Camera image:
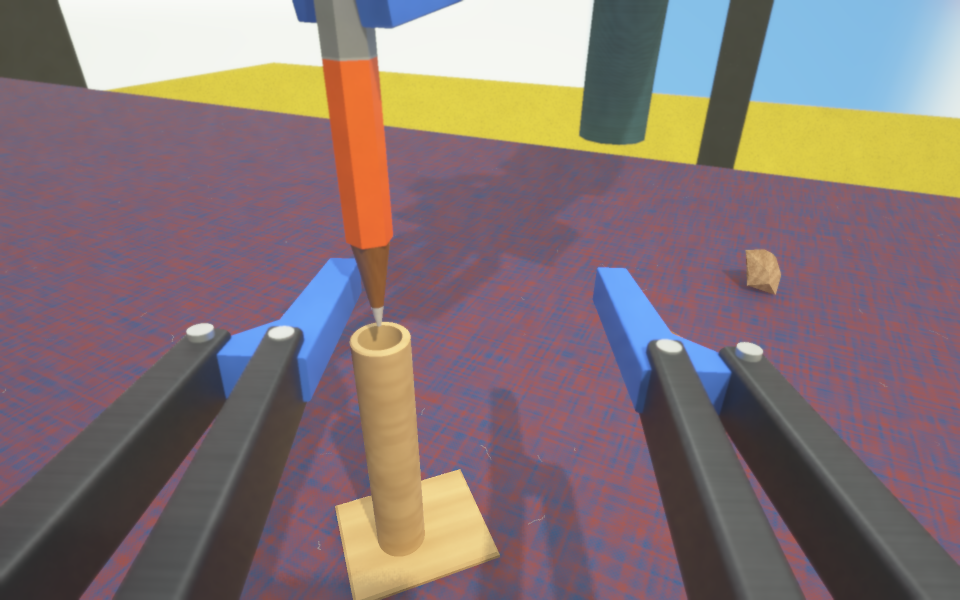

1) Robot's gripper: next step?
It's lined up and straight, so guide it straight in.
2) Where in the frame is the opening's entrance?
(380, 337)
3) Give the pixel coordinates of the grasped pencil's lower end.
(379, 325)
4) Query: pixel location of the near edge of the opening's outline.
(381, 350)
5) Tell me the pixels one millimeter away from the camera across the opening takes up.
2.3
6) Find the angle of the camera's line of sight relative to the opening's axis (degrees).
56.1 deg
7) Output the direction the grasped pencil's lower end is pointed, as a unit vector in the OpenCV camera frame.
[0.00, 0.86, 0.51]
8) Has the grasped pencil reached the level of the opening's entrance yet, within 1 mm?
no
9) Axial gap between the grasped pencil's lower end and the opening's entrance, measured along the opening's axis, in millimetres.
3.6 mm
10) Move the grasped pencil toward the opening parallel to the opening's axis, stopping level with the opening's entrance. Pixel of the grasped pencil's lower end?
(380, 337)
